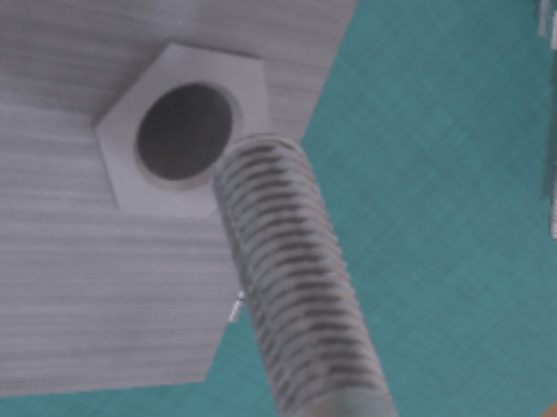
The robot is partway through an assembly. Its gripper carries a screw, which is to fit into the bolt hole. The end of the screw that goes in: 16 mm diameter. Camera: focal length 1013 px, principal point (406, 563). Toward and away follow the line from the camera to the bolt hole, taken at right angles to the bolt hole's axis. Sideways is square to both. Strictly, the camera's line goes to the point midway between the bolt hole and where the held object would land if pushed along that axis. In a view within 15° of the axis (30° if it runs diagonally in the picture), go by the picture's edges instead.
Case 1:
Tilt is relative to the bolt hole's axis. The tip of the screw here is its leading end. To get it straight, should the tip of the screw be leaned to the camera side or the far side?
Lean it 8° to the camera side.

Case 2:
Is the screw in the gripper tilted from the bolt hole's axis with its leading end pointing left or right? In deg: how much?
right, 16°

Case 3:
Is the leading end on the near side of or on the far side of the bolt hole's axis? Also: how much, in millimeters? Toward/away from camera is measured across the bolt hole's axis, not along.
near side, 0.5 mm

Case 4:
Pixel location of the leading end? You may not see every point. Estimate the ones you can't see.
(260, 173)

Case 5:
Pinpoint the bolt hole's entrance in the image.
(190, 138)

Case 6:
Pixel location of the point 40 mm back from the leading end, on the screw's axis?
(322, 368)

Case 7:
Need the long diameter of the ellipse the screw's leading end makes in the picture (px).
92 px

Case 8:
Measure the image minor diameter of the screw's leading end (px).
74 px

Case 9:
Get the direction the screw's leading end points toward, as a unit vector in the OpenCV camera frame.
[-0.28, -0.85, 0.44]

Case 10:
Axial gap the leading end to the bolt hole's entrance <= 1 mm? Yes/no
no

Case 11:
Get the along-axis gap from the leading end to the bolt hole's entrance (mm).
15.7 mm

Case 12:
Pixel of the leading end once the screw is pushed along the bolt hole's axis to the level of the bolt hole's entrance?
(211, 115)

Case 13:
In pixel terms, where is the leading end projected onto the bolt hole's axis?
(237, 196)

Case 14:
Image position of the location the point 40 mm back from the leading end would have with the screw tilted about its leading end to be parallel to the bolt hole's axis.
(402, 340)
